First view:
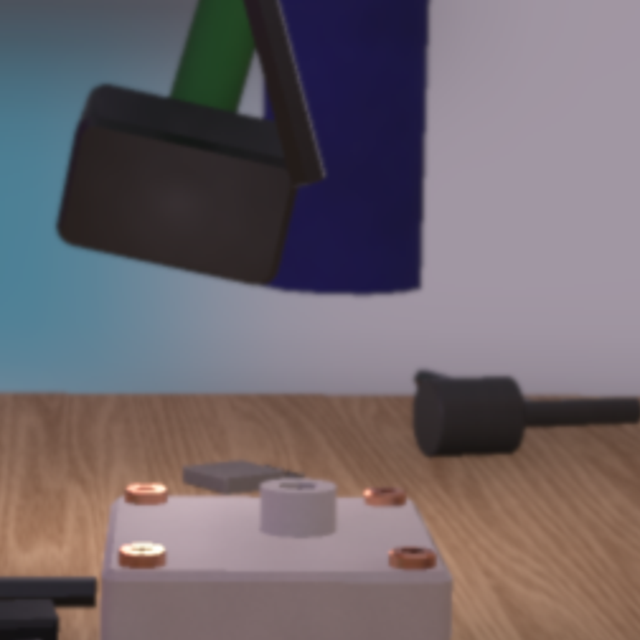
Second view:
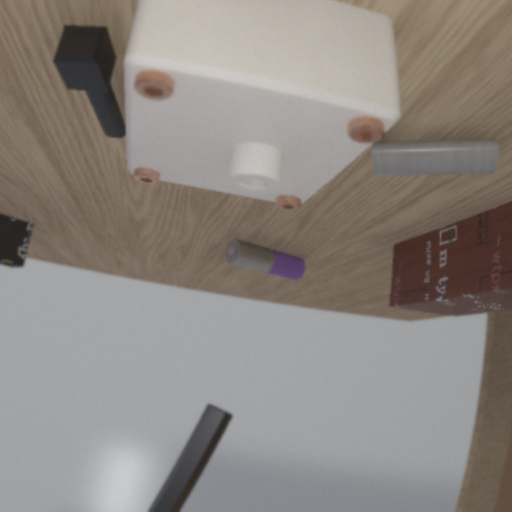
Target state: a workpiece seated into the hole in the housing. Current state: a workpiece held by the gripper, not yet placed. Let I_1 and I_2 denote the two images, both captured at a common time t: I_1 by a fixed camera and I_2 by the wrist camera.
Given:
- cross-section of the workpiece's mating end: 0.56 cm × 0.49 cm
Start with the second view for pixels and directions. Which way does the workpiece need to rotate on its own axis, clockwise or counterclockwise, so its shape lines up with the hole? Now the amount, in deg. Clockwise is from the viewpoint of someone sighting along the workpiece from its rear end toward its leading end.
7.9 degrees counterclockwise

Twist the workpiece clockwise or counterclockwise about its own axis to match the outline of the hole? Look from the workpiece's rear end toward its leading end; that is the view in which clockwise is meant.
Counterclockwise

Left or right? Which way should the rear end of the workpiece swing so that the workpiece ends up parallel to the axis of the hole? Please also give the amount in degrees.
15.8 degrees right

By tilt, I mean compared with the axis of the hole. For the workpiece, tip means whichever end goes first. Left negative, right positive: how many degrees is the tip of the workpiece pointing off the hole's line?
15.8°

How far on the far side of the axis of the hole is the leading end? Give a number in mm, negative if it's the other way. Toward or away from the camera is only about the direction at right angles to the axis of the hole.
-0.1

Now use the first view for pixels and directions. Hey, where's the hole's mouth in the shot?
[298, 485]

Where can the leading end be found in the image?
[309, 183]

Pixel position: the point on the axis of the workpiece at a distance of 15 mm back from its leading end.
[283, 84]

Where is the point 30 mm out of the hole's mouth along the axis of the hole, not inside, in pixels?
[303, 285]

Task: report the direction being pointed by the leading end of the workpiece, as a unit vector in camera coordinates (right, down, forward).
[0.25, 0.96, 0.12]

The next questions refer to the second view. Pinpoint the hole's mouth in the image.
[253, 184]

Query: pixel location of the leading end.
[220, 408]

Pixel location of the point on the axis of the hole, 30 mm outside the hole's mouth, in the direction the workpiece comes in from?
[232, 330]

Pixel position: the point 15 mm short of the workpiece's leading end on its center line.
[184, 476]

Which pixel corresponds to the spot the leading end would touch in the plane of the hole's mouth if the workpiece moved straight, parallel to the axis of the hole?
[256, 184]

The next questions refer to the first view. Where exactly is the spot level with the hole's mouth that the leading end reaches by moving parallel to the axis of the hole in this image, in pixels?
[302, 485]
